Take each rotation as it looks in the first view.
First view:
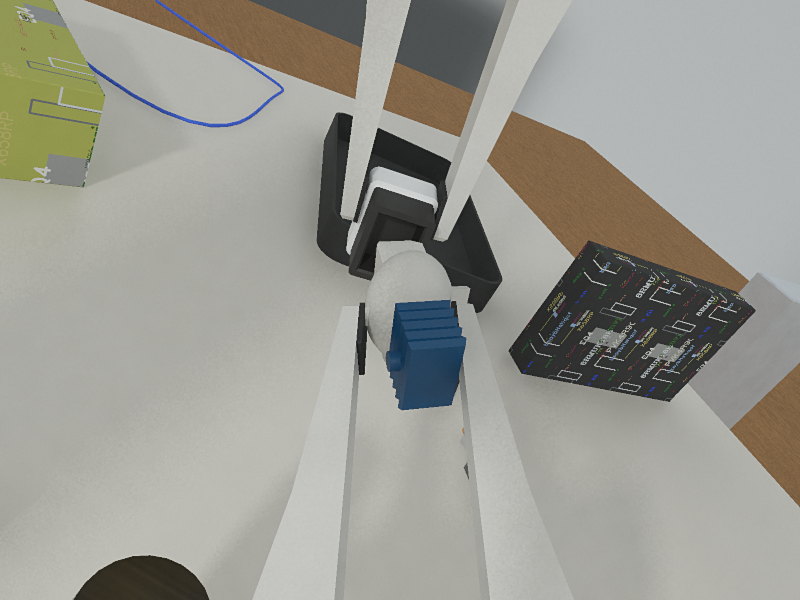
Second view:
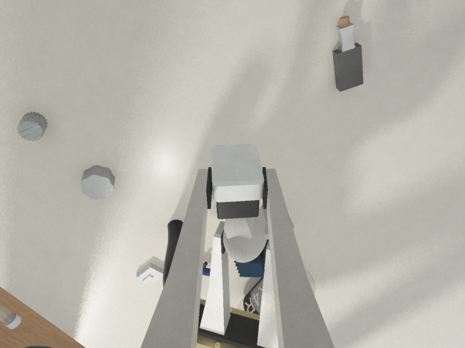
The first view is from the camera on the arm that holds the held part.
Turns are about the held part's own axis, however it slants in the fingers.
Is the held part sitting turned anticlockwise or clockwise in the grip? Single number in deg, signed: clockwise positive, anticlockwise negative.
7
